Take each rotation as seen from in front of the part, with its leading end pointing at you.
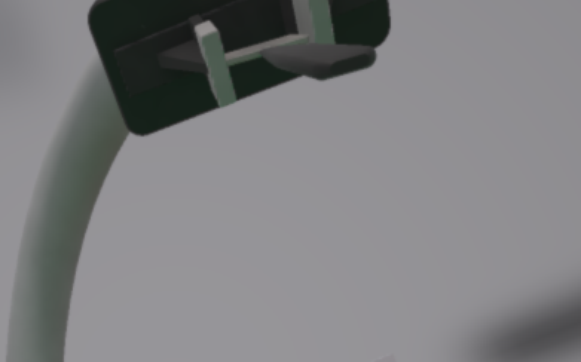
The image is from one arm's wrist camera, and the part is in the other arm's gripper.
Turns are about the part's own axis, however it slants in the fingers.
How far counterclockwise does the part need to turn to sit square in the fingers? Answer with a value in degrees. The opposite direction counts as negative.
5
